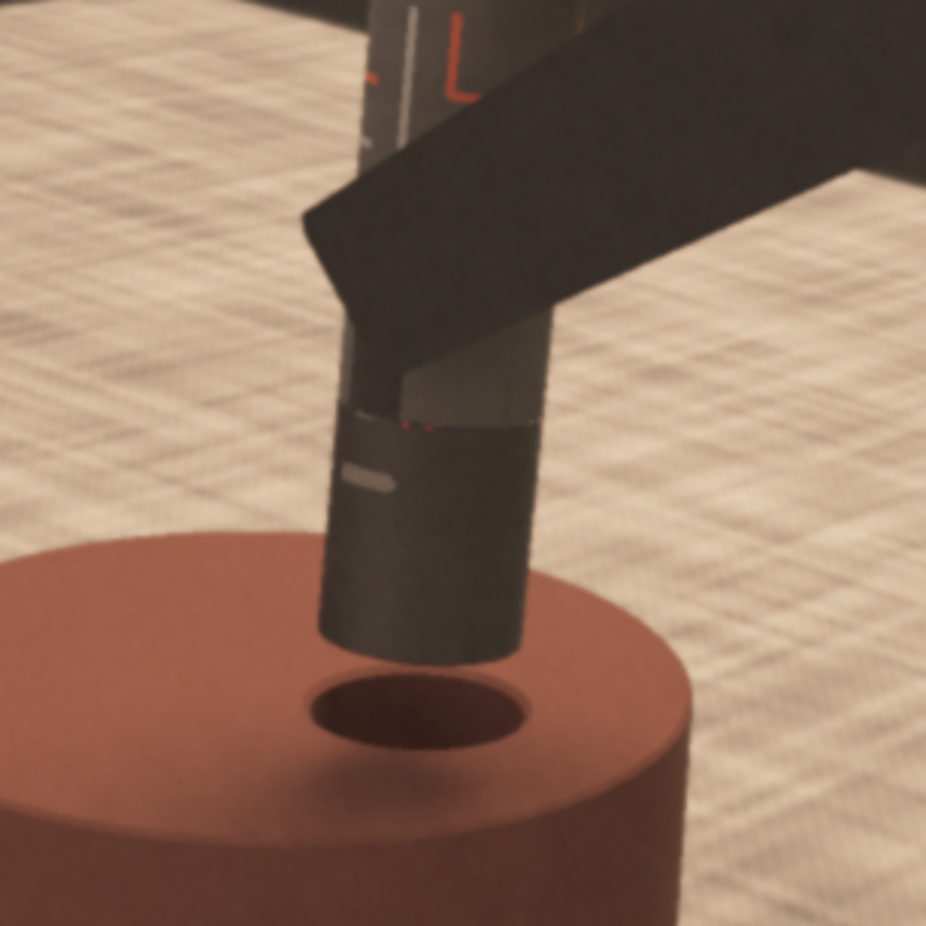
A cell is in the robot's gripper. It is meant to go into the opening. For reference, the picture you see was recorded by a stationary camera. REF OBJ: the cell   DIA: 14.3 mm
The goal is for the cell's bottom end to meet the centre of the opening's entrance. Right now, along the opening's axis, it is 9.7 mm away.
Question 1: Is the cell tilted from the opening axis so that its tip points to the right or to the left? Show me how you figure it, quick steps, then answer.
Tip at x=419, y=640
30 mm back along its center line: x=457, y=223
If it were straight, that would be at x=436, y=232
The difference has a component of 21.0 px to the right
At about 14.83 px/mm, that's 21.0 / 14.83 = 1.4 mm
Its rear end leans asin(1.4 / 30) = 3° that way, so its tip points to the left
So: left
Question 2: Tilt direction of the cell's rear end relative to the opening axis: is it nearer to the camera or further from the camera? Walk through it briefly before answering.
Tip at x=419, y=640
30 mm back along its center line: x=457, y=223
If it were straight, that would be at x=436, y=232
The difference has a component of 12.4 px further from the camera
At about 3.92 px/mm, that's 12.4 / 3.92 = 3.2 mm
Its rear end leans asin(3.2 / 30) = 6° that way, so its tip points nearer to the camera
So: further
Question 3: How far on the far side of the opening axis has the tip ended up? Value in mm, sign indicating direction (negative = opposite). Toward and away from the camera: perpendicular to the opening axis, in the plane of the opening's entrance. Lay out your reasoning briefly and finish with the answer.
Tip at x=419, y=640, opening at x=417, y=705
Gap along the axis ≈ 9.7 mm
Pushed straight in, it lands at x=414, y=766
Its miss has a component of 60.6 px nearer to the camera
Scale that way ≈ 5.34 px/mm
Offset = 60.6 / 5.34 = 11.3 mm
So: -11.3
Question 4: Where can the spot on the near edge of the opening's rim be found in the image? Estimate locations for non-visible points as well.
x=416, y=747
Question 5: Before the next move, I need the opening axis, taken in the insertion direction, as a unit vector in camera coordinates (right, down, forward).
[-0.10, 0.94, 0.34]
